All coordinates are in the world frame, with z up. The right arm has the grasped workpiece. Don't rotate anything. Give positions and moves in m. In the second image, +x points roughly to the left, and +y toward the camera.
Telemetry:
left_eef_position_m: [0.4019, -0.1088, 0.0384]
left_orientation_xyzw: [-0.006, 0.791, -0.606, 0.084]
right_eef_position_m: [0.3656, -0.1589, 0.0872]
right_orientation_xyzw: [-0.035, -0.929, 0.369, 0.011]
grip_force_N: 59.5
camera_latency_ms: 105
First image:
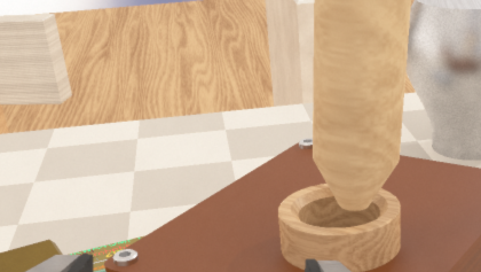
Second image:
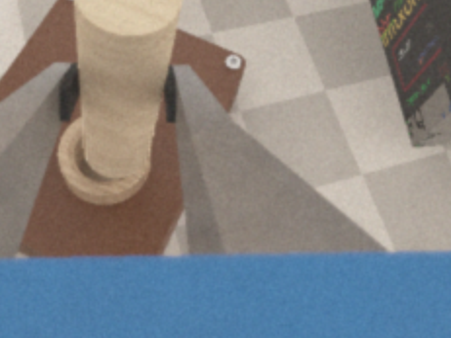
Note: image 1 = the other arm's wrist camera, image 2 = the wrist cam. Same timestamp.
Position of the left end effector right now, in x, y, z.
[0.4019, -0.1088, 0.0384]
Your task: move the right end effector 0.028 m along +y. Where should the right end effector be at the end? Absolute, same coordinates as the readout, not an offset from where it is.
[0.3656, -0.1309, 0.0872]
